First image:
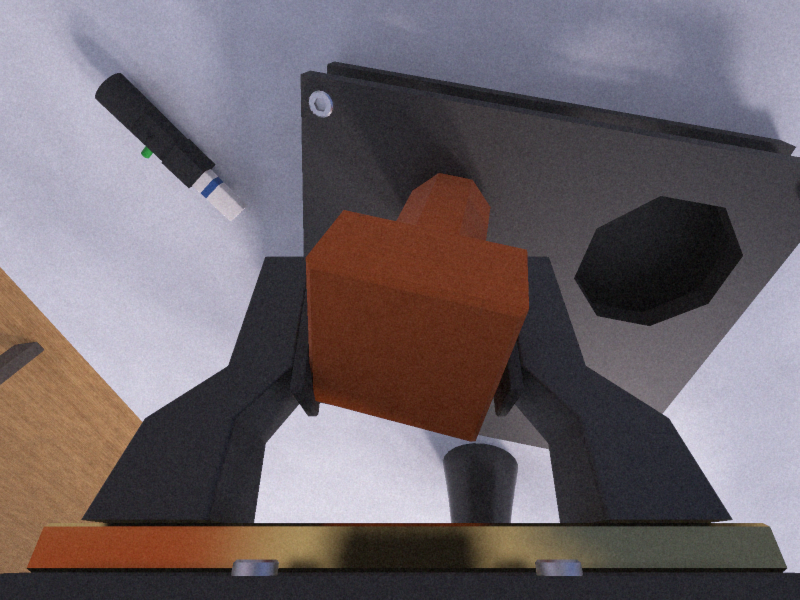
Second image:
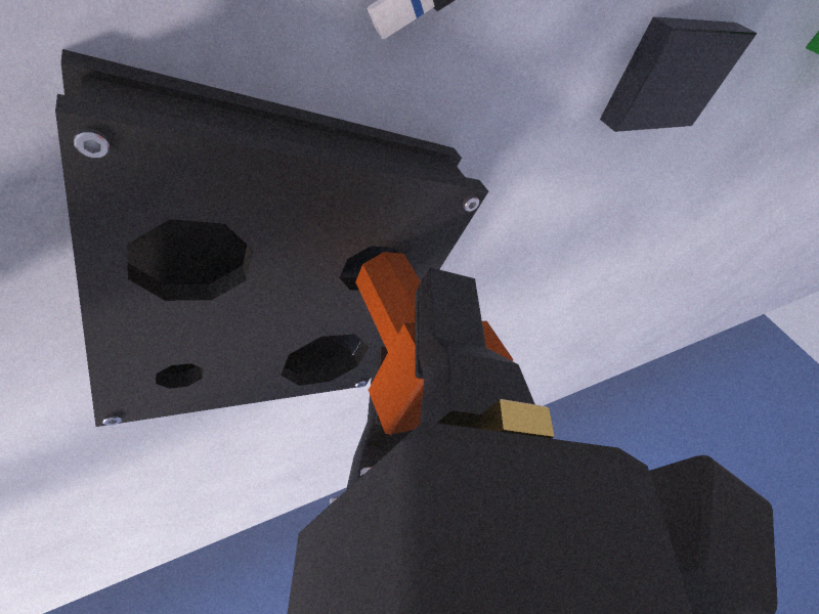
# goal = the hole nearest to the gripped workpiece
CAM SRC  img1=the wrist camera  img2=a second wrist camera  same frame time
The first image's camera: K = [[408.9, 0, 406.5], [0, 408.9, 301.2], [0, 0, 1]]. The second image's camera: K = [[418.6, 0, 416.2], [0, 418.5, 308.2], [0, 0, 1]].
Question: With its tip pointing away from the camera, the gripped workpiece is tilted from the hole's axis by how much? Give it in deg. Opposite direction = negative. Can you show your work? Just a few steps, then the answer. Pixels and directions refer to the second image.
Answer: Tip at [383, 272]
20 mm back along its center line: [402, 309]
If it were straight, that would be at [402, 312]
The difference has a component of 2.3 px closer to the camera
At about 1.49 px/mm, that's 2.3 / 1.49 = 1.5 mm
Its back end leans asin(1.5 / 20) = 4° that way, so its tip points farther from the camera
So: 4

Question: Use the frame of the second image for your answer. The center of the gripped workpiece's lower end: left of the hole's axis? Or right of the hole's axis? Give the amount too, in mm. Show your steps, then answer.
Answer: Tip at [383, 272], hole at [371, 269]
Gap along the axis ≈ 1.0 mm
Pushed straight in, it lands at [382, 271]
Its miss has a component of 9.5 px right
Scale that way ≈ 2.62 px/mm
Offset = 9.5 / 2.62 = 3.6 mm
So: Right, 3.6 mm

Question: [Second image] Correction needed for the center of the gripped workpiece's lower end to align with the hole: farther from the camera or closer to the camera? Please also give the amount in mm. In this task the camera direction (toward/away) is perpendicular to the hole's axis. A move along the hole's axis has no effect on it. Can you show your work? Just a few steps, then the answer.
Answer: The second image: tip at [383, 272], hole at [371, 269]
The first image: tip at [448, 212], hole at [442, 227]
Let g be the gap along the axis, d the offset away from the second image's camera, and s the offset to the right in the second image
s ≈ 3.6 mm
In the second image it looks 3.2 mm out along the axis: 0.77 g + 0.63 d - 0.01 s = 3.2
In the first image it looks -4.3 mm out along the axis: 0.43 g - 0.54 d - 0.72 s = -4.3
Solving: g = 1.0 mm, d = 3.9 mm
So: Closer, 3.9 mm
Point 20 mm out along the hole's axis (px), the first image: [437, 263]
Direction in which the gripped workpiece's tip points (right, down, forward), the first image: [0.21, -0.59, 0.78]
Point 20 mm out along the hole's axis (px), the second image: [390, 309]
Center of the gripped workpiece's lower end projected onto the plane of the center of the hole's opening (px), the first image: [448, 210]

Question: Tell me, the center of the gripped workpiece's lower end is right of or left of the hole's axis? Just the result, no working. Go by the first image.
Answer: Right

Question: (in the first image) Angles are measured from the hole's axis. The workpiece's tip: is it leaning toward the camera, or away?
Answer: toward

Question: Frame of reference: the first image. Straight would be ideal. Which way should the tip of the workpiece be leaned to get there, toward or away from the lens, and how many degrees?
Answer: Away from the lens, 2°
